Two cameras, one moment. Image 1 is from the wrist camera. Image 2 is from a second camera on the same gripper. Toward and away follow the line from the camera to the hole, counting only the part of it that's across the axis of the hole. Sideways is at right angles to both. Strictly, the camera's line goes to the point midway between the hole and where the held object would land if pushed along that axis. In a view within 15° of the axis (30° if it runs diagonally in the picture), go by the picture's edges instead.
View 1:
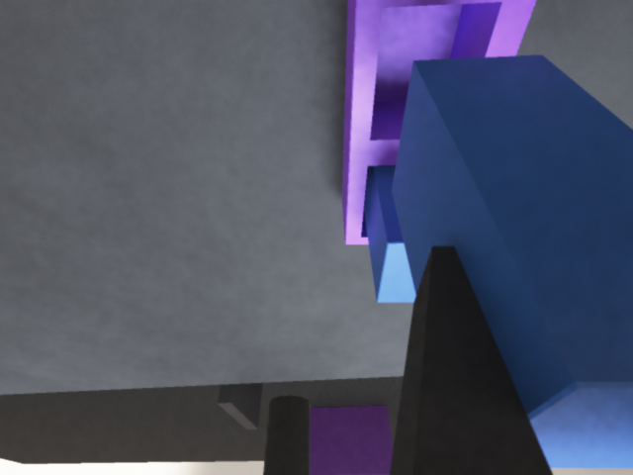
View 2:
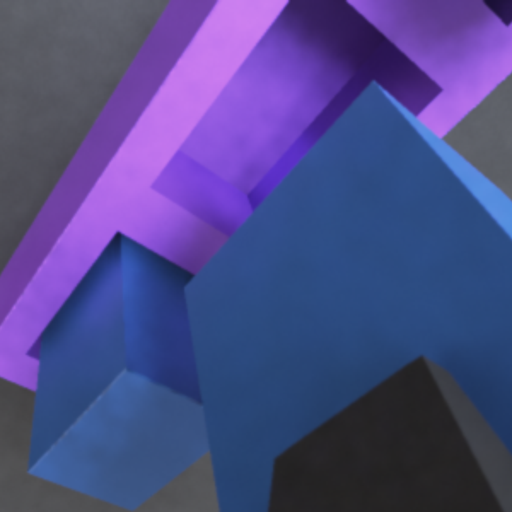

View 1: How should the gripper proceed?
It's lined up and straight, so push it straight in.
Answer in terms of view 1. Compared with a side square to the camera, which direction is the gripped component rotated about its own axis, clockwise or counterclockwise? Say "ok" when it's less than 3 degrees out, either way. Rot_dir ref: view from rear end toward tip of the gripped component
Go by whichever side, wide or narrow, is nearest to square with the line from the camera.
clockwise
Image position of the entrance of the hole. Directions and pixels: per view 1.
[426, 81]
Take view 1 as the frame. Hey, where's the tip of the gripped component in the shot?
[454, 132]
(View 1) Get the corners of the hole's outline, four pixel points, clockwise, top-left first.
[382, 7], [502, 1], [460, 137], [369, 140]
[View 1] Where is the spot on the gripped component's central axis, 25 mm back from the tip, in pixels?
[488, 199]
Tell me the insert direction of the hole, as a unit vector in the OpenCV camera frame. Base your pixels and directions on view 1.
[0.01, -0.73, 0.69]
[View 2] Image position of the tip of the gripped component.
[331, 242]
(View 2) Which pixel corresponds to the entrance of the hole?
[287, 141]
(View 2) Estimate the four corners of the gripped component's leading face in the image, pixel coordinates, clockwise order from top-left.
[372, 79], [501, 191], [303, 353], [183, 286]
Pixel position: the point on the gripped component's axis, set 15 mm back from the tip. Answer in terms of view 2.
[362, 305]
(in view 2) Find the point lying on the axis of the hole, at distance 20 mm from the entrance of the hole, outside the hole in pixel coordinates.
[314, 195]
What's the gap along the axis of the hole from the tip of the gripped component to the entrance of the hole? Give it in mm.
32 mm
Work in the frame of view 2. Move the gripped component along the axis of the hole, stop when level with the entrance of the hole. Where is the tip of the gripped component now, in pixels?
[284, 147]
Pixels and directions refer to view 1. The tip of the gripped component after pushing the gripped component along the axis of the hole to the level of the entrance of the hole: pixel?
[425, 78]
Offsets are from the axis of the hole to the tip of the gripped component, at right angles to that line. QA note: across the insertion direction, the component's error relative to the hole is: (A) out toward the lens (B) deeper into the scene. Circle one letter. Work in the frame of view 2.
B
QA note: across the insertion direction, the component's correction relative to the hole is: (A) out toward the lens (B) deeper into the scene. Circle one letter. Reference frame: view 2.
A
